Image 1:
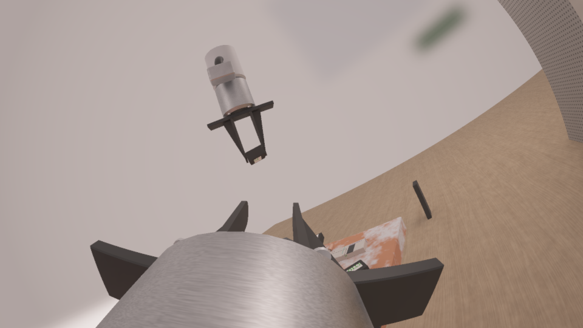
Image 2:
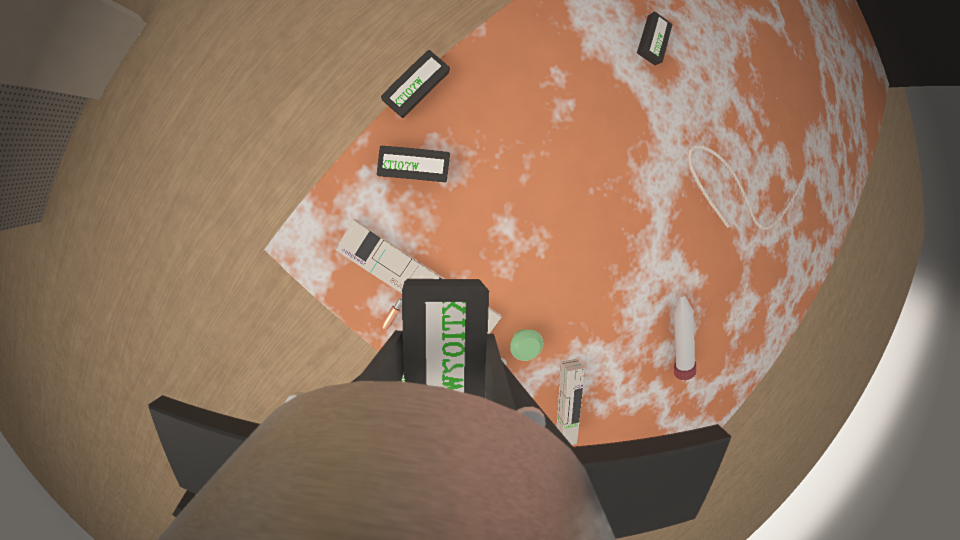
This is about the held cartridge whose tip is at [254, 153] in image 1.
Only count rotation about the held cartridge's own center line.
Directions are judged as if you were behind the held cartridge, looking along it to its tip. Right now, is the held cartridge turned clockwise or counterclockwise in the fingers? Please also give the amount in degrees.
clockwise, 8 degrees
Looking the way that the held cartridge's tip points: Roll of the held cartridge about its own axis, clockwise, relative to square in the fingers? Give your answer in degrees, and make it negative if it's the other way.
8
